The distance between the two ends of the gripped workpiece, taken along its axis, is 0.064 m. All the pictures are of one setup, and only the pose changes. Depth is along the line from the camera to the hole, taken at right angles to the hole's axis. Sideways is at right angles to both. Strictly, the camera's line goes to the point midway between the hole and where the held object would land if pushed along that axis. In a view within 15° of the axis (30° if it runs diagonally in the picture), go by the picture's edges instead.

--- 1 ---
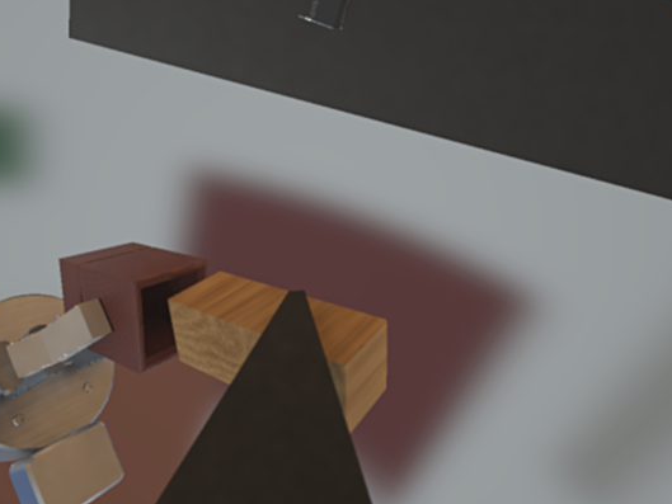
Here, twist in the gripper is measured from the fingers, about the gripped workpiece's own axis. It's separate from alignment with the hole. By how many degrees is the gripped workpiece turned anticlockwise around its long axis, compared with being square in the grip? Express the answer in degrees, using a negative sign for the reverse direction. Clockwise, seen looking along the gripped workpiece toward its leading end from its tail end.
0
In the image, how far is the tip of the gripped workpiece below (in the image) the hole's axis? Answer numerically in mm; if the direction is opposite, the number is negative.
-2.4

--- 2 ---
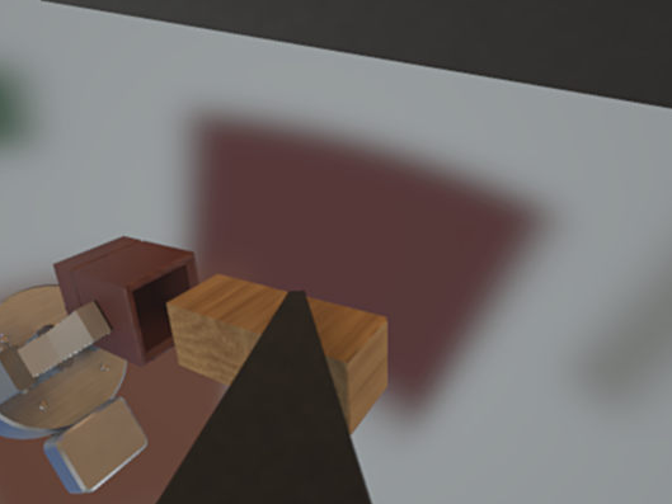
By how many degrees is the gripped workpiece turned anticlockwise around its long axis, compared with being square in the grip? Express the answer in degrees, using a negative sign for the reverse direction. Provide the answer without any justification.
0
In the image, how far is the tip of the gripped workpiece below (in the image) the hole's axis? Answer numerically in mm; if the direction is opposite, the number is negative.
0.0

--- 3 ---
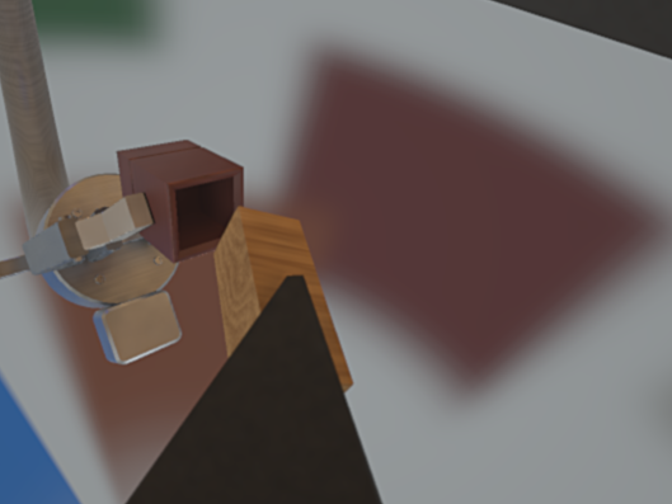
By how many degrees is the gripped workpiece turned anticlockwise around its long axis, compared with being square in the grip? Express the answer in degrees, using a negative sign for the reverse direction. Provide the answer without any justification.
-27
